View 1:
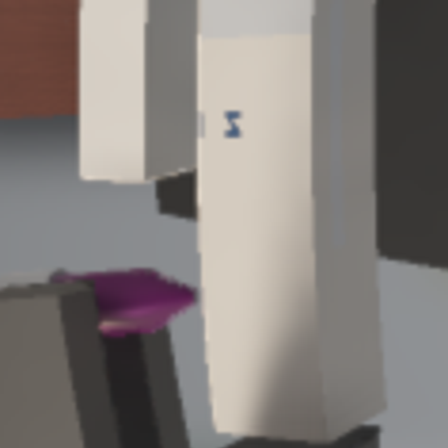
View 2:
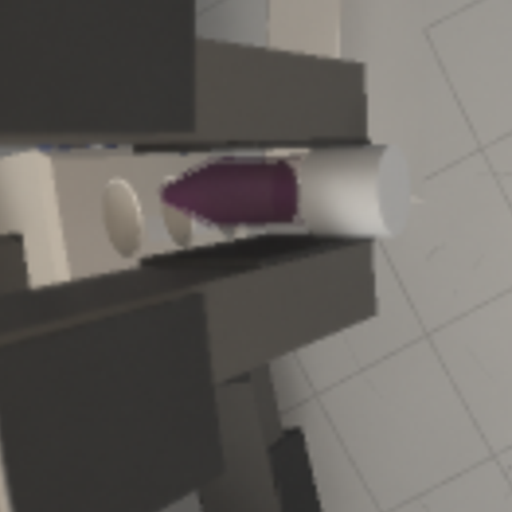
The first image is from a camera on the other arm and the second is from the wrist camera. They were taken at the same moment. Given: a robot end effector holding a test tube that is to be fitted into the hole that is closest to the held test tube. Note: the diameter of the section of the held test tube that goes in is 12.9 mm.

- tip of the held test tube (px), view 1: (196, 295)
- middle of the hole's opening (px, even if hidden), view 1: (233, 289)
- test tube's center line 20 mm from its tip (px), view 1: (115, 302)
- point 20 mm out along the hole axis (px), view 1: (153, 285)
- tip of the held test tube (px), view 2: (163, 194)
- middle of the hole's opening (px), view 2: (123, 218)
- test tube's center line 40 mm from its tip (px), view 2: (349, 191)
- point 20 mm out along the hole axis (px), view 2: (210, 201)
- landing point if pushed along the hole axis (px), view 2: (115, 203)
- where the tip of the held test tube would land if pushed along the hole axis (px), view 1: (241, 298)
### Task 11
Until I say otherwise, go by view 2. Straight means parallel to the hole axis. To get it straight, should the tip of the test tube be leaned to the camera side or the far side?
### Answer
Lean it 6° to the camera side.
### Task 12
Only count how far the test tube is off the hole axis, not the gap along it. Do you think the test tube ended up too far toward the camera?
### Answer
Yes
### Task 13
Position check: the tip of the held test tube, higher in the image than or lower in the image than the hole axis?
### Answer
higher
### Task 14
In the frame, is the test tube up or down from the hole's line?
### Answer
It's up from the line in the frame.
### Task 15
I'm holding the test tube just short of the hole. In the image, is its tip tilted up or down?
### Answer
Up
